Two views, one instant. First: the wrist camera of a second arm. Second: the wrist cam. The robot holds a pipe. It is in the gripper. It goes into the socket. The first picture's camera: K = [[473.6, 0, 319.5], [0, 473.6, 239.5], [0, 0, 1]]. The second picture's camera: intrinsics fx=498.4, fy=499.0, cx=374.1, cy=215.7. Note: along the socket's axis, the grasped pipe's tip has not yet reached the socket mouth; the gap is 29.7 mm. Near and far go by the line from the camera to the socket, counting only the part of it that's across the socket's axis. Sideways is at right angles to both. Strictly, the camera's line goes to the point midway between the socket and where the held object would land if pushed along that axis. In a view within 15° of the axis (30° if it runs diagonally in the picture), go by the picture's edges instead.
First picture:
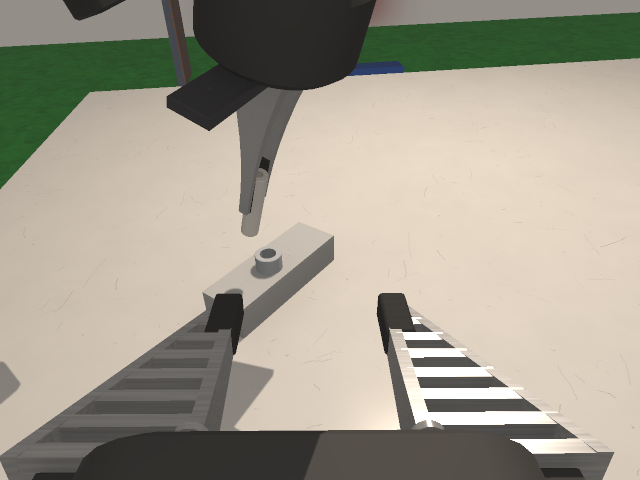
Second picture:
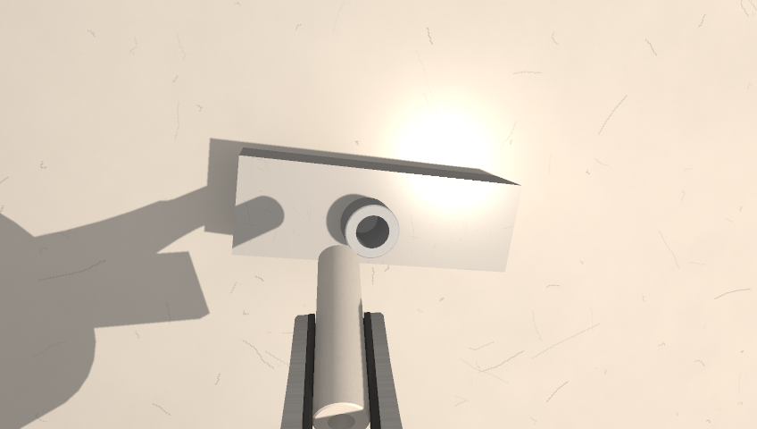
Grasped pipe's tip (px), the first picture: [249, 230]
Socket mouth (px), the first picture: [267, 253]
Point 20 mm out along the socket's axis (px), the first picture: [265, 230]
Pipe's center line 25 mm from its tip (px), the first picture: [253, 204]
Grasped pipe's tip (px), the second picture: [338, 261]
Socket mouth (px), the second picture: [372, 232]
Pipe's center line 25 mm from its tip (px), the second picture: [339, 326]
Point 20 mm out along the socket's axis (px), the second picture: [385, 249]
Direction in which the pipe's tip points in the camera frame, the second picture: [-0.07, -0.56, 0.83]
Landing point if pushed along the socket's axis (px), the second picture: [327, 233]
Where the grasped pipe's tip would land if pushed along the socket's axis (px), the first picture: [254, 265]

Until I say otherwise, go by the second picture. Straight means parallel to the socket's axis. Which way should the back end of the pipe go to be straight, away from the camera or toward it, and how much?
Toward the camera, 15 degrees.

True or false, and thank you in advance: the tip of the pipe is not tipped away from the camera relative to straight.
True

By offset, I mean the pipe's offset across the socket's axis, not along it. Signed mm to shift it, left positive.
-13.8 mm

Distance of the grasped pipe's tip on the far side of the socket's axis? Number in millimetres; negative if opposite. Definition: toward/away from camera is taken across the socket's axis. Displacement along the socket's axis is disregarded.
-7.7
